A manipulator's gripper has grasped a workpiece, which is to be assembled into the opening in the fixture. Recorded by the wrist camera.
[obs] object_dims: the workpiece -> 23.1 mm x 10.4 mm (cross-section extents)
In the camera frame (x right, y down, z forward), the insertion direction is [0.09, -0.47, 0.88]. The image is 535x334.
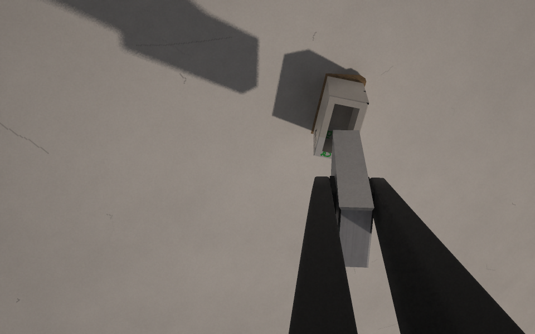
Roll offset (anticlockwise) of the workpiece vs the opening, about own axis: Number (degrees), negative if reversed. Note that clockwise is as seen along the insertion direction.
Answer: +12
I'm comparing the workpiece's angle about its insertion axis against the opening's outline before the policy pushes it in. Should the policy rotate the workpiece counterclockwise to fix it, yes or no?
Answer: No.
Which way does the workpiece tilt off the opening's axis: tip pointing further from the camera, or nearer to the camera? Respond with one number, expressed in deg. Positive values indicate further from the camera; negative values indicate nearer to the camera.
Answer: -1
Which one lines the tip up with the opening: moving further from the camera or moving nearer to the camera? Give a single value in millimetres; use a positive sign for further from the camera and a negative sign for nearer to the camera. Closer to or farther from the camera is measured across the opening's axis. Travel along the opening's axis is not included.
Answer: -1.1
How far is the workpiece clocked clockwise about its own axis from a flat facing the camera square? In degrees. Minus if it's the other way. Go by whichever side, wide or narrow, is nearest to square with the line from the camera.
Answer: +9
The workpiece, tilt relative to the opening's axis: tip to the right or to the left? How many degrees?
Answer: 0°
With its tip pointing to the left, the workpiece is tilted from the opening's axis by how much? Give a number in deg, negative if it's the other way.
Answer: 0
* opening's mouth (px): [340, 130]
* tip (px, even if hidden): [344, 154]
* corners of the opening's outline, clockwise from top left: [334, 103], [359, 108], [345, 155], [322, 151]
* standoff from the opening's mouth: 22.9 mm
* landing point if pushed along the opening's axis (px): [341, 132]
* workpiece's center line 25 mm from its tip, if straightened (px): [348, 185]
